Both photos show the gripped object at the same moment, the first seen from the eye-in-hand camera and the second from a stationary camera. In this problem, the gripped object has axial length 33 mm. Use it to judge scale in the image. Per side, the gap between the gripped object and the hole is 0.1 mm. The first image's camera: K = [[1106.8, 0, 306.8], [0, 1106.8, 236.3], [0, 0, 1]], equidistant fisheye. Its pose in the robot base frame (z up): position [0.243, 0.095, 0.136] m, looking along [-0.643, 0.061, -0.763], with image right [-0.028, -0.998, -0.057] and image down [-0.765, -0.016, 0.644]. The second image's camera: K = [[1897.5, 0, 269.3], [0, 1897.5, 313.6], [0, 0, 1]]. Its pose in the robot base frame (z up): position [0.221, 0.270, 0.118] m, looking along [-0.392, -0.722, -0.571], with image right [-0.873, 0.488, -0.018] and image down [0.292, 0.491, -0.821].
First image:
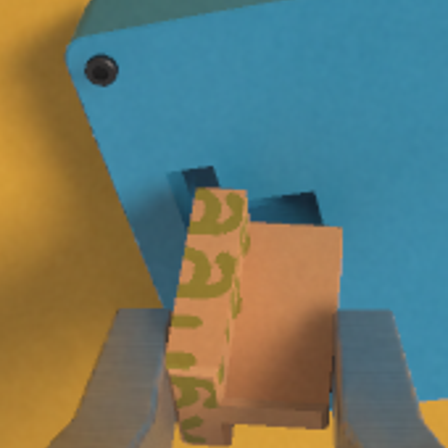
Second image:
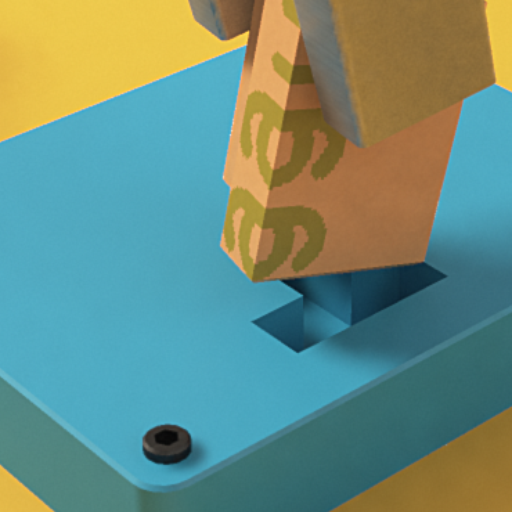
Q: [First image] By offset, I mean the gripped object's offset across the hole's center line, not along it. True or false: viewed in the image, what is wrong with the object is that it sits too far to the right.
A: True
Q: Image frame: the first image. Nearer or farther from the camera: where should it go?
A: farther
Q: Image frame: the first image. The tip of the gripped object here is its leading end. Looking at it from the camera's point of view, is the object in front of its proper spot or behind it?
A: front
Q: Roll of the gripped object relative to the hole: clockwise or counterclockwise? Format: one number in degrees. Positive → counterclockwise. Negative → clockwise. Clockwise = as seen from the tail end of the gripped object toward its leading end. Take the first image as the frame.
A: -12
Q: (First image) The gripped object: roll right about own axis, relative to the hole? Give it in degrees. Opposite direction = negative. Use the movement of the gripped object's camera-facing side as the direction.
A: 12
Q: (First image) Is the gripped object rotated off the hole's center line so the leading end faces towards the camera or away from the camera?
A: Towards
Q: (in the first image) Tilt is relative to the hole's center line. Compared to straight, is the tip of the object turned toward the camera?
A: Yes
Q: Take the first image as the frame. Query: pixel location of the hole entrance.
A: (251,218)
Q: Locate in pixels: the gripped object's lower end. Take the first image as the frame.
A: (272,233)
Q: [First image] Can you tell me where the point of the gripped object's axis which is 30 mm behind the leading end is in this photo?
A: (251,398)
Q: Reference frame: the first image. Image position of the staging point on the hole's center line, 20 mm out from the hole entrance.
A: (238,304)
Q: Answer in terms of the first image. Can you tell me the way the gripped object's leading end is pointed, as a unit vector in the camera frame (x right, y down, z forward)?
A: [0.08, -0.78, 0.62]
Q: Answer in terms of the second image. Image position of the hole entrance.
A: (308,271)
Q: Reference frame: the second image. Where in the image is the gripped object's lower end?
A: (291,228)
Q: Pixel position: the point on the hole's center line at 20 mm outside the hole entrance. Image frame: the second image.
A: (307,116)
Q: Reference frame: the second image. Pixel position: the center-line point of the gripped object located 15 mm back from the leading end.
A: (315,109)
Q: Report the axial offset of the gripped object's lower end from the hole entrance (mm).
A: 3.7 mm
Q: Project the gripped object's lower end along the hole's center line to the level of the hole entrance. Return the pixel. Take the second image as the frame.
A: (291,256)
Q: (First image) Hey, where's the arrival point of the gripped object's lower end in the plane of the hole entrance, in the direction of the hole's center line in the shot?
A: (274,218)
